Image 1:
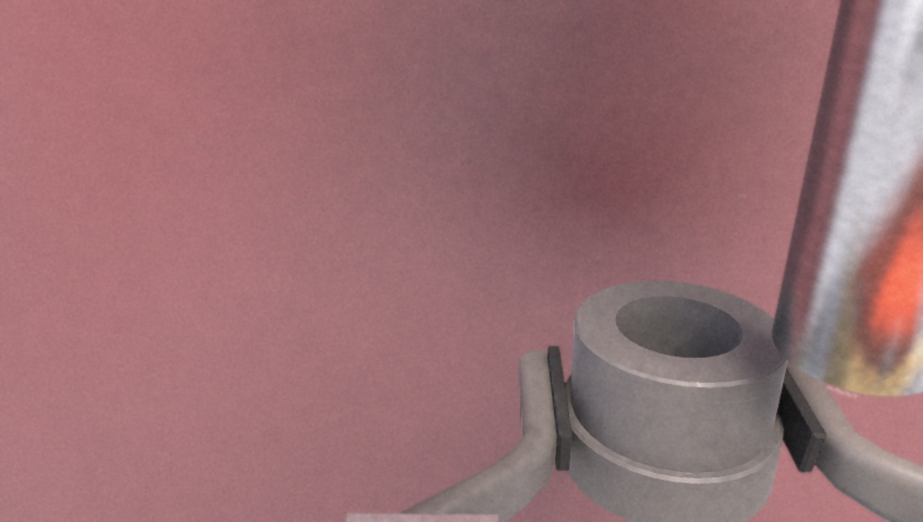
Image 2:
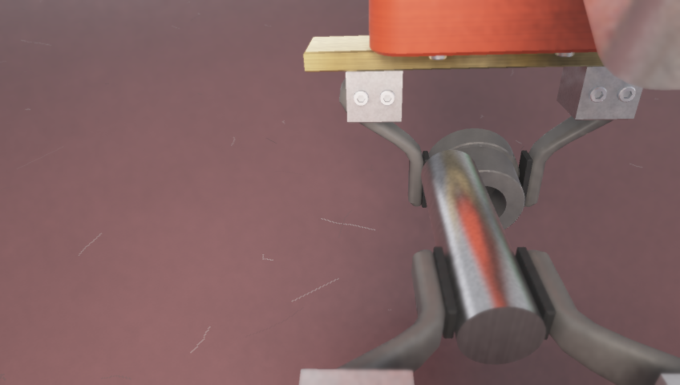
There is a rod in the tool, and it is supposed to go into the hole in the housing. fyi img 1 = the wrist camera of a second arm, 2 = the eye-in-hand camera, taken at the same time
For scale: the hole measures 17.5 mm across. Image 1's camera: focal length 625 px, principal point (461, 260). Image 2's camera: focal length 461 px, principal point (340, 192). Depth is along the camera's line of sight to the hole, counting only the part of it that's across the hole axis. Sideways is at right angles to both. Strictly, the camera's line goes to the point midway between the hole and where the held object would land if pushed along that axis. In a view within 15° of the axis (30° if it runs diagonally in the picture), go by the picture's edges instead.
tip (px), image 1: (853, 345)
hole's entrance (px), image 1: (677, 324)
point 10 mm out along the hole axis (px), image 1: (685, 261)
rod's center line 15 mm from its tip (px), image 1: (889, 222)
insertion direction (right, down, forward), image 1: [0.03, 0.91, 0.41]
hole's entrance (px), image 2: (479, 206)
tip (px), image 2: (448, 174)
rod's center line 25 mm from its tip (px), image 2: (465, 225)
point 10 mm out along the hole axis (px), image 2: (484, 226)
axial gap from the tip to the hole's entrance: 8.7 mm
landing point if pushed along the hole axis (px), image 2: (445, 157)
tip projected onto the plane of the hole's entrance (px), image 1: (836, 410)

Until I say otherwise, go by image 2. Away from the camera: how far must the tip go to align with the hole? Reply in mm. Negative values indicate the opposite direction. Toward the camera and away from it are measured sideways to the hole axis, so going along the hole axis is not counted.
22.5

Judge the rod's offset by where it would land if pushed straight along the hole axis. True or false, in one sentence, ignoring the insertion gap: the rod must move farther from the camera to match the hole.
True, it must move farther from the camera.

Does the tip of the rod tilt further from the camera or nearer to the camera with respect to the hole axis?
further

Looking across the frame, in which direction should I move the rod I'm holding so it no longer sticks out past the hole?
To the right.

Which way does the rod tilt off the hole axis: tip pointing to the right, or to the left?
left

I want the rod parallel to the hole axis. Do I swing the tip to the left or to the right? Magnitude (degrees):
4° right

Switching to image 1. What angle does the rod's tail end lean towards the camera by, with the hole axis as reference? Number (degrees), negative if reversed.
5

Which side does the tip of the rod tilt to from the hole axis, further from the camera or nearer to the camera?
further
